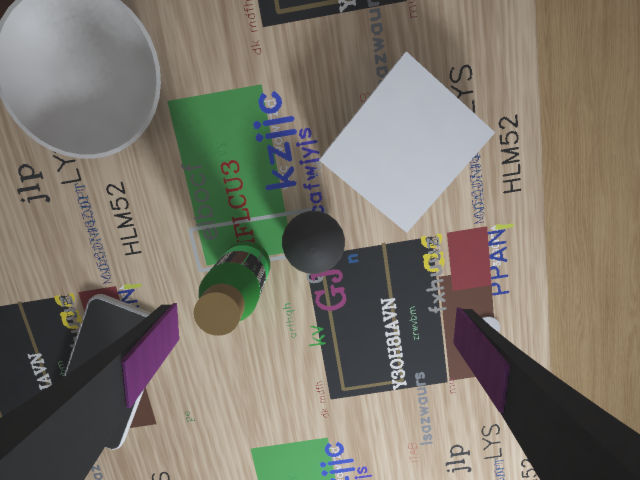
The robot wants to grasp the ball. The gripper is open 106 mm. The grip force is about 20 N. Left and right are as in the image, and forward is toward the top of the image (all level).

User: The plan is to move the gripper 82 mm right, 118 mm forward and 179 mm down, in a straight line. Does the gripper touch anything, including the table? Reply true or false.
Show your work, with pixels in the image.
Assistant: Path of the gripper's tip: (316, 323) to (428, 72)
Height above the table: 191 mm to 12 mm
Nothing is in the way.
Answer: false

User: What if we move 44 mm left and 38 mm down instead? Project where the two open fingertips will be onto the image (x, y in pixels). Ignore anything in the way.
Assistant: (111, 287) and (336, 290)

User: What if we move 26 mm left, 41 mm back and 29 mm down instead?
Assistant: (150, 375) and (373, 378)

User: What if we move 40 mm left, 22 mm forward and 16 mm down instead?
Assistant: (90, 254) and (349, 258)

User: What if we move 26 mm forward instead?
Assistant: (173, 256) and (459, 261)

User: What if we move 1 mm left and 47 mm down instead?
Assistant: (207, 281) and (421, 284)

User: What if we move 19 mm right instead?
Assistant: (227, 321) and (503, 325)
